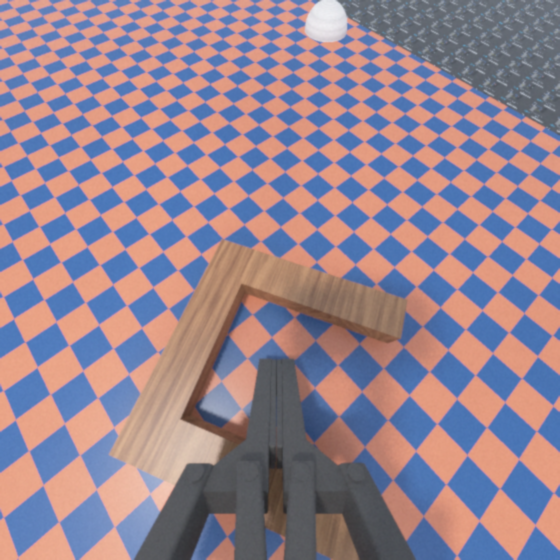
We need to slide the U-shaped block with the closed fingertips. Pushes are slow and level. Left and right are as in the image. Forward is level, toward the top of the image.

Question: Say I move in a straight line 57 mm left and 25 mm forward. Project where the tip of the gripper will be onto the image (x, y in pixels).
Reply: (161, 315)

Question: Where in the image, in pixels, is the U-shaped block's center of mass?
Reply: (256, 361)

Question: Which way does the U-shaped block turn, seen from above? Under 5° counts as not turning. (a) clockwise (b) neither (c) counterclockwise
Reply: b
